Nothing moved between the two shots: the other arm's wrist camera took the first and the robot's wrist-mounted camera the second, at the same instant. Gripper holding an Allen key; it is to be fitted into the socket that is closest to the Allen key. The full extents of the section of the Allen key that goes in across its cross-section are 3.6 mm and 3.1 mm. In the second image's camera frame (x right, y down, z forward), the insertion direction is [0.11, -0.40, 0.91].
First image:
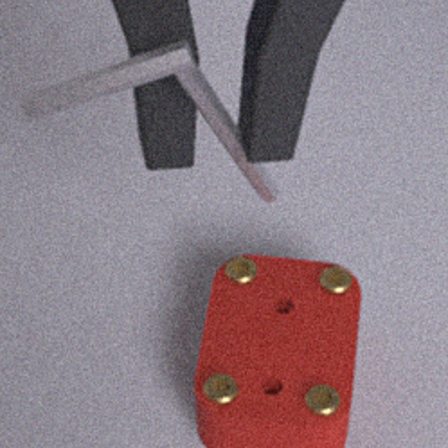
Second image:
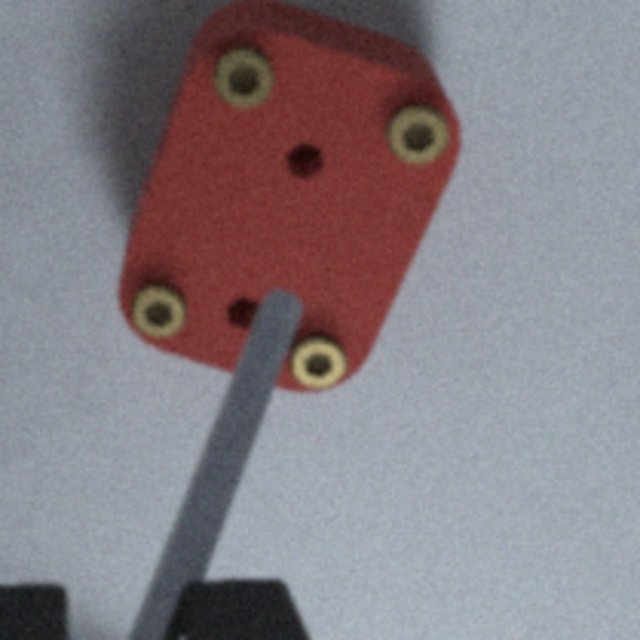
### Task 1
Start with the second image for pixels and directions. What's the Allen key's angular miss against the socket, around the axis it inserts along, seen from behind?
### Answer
19 degrees counterclockwise
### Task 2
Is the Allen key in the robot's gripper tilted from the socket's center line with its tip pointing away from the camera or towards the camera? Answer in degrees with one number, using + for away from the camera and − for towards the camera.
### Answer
-20
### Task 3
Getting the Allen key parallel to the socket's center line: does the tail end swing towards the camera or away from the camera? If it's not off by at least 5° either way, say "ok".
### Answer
Towards
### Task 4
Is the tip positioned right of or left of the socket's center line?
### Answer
Left
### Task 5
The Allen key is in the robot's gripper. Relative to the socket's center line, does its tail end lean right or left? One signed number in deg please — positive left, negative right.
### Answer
20
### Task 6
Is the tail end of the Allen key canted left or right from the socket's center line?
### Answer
Left
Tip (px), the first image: (269, 194)
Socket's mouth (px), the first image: (283, 305)
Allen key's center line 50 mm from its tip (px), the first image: (198, 88)
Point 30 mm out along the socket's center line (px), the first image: (287, 204)
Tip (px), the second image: (284, 301)
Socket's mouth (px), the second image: (304, 161)
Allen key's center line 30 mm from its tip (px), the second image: (165, 611)
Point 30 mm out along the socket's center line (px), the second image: (322, 281)
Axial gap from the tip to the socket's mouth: 33.7 mm
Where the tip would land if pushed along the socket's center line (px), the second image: (272, 163)
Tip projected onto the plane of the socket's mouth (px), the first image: (266, 309)
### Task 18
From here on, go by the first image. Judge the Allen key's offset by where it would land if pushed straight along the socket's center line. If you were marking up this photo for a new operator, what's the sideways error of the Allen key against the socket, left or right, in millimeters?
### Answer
Left, 3.3 mm
